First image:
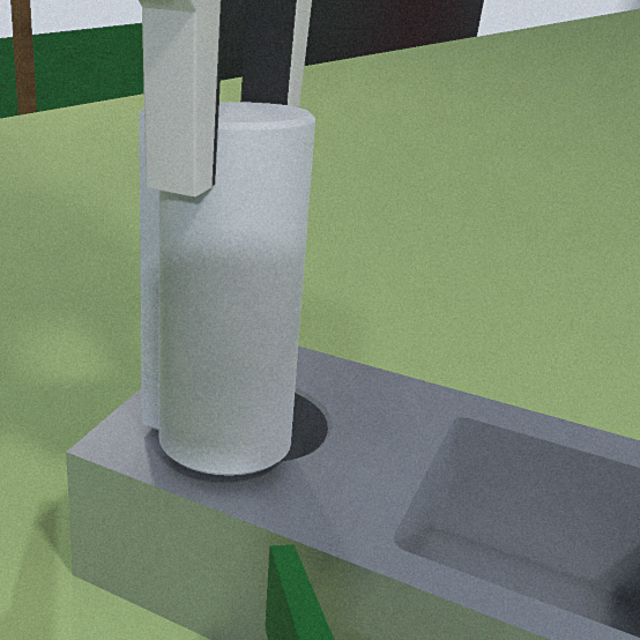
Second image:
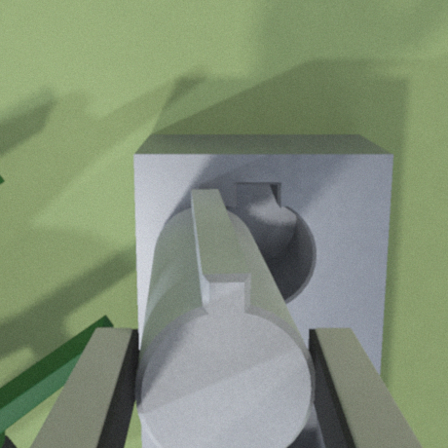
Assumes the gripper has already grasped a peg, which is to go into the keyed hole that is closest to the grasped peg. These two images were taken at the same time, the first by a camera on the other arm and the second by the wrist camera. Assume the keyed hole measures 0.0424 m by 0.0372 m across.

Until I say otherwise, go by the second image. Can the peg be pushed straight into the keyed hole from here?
Not yet. Tilt the peg's rear end 4.4° left and 3.2° away from the camera, pivoting on its tip. Shift the peg 17 mm right and 2 mm away from the camera. Then push it straight in.
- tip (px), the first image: [224, 442]
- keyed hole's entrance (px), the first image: [257, 417]
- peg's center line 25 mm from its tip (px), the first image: [227, 350]
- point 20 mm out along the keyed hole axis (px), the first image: [263, 351]
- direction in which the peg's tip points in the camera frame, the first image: [0.00, 0.91, 0.42]
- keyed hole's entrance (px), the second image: [256, 256]
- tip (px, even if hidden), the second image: [204, 254]
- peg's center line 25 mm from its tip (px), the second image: [209, 282]
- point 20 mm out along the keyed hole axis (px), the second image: [261, 282]
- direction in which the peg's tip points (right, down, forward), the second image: [-0.07, -0.12, 0.99]
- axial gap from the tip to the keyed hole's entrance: 2 mm
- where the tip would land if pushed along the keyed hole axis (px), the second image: [205, 252]
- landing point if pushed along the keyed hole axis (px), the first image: [224, 447]
